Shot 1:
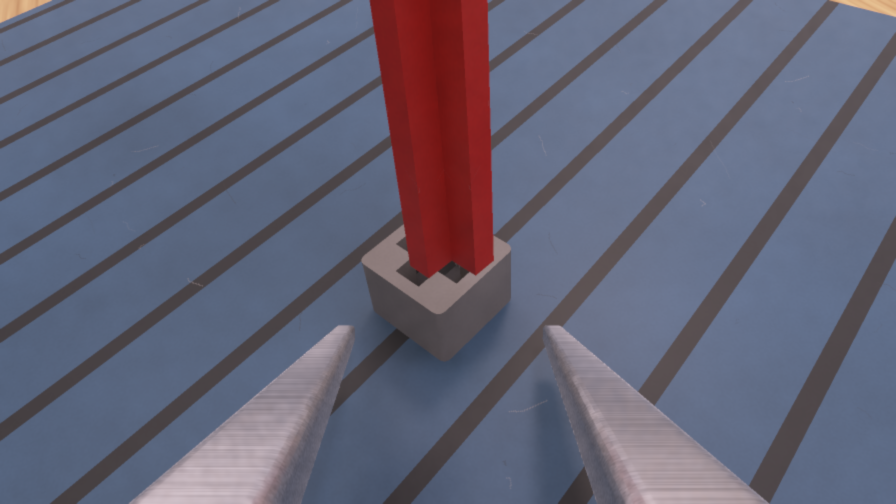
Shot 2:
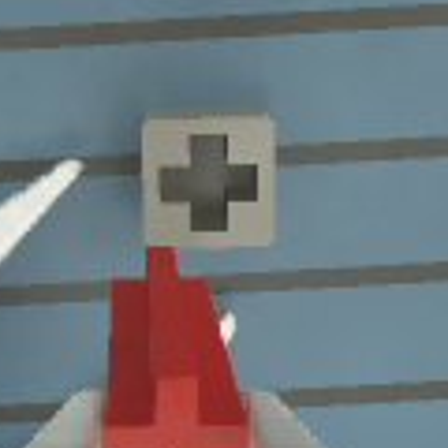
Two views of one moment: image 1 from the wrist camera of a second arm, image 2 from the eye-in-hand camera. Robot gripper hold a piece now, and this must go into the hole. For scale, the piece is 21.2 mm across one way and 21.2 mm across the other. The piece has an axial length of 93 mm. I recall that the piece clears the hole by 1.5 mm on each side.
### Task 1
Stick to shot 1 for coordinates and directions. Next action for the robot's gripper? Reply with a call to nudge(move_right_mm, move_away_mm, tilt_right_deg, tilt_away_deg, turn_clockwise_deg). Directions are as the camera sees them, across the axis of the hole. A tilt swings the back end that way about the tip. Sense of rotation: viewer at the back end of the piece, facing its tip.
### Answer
nudge(-4.2, 22.8, 0, -3, -2)
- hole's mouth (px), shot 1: (436, 254)
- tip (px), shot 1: (451, 247)
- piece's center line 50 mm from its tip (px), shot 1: (434, 53)
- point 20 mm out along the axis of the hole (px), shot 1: (430, 203)
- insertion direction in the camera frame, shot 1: [0.07, 0.68, 0.73]
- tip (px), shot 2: (158, 291)
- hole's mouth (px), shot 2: (208, 183)
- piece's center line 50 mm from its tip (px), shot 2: (166, 358)
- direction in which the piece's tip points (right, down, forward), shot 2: [-0.04, -0.22, 0.98]
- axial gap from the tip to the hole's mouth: 26.7 mm
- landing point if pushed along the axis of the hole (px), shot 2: (159, 261)
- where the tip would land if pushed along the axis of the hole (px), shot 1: (457, 315)
